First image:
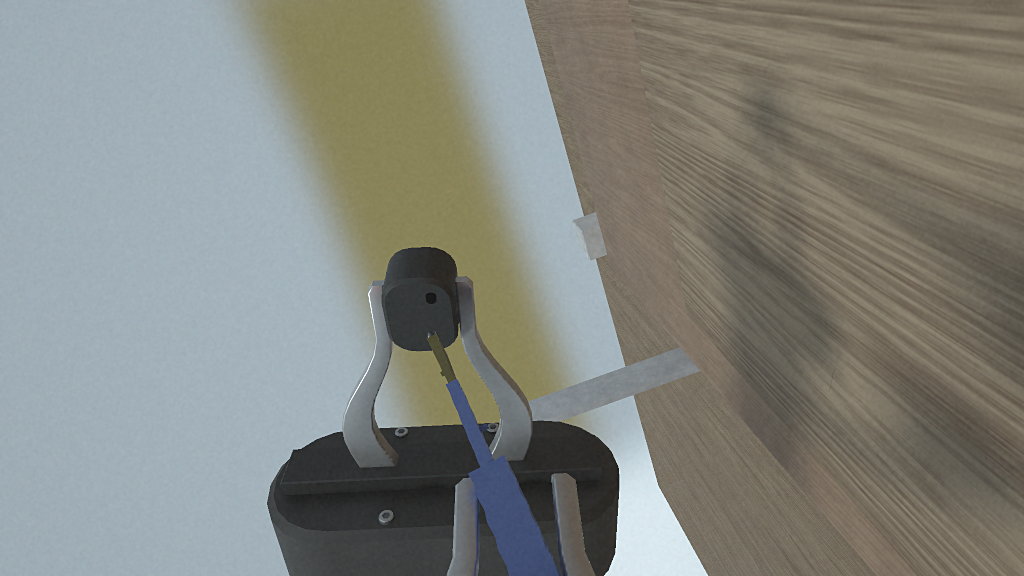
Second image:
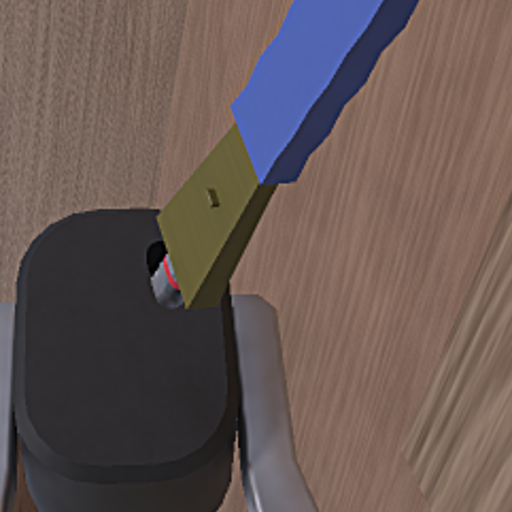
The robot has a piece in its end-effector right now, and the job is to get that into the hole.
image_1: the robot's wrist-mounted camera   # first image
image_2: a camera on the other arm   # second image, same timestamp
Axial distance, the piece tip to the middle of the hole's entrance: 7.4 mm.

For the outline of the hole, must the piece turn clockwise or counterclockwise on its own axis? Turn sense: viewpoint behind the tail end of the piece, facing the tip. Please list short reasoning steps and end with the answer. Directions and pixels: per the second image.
Across its tip, its midline runs from (160, 272) to (172, 309)
Matched to the hole, that would run from (165, 272) to (167, 309)
So it's rolled about 14° counterclockwise
Answer: clockwise

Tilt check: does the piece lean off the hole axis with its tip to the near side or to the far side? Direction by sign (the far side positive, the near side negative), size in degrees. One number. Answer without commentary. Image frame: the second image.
-3

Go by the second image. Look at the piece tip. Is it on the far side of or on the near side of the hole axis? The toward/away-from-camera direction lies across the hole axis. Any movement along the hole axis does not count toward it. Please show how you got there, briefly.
The second image: tip at (166, 290), hole at (162, 259)
The first image: tip at (432, 335), hole at (431, 298)
Let g be the gap along the axis, d the offset away from the second image's camera, and s the offset to the right in the second image
s ≈ 0.4 mm
In the second image it looks -2.7 mm out along the axis: 0.49 g + 0.87 d = -2.7
In the first image it looks 10.2 mm out along the axis: 0.62 g - 0.77 d - 0.11 s = 10.2
Solving: g = 7.5 mm, d = -7.3 mm
Answer: near side

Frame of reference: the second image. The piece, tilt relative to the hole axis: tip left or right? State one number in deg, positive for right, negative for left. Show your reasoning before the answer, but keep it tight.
Tip at (166, 290)
30 mm back along its center line: (299, 87)
If it were straight, that would be at (168, 87)
The difference has a component of 132.3 px right
At about 13.69 px/mm, that's 132.3 / 13.69 = 9.7 mm
Its tail end leans asin(9.7 / 30) = 19° that way, so its tip points left
Answer: -19

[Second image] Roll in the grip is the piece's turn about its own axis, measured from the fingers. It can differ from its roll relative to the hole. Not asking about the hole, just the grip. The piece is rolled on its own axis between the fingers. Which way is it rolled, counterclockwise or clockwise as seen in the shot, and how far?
Counterclockwise, 15°

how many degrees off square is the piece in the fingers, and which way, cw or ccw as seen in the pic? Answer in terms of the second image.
15° ccw

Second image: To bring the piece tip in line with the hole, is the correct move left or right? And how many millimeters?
left, 0.4 mm
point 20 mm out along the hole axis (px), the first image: (425, 347)
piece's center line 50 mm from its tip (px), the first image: (492, 475)
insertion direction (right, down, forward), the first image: [-0.03, -0.61, 0.79]
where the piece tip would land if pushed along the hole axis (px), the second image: (166, 329)
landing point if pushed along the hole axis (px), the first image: (434, 318)
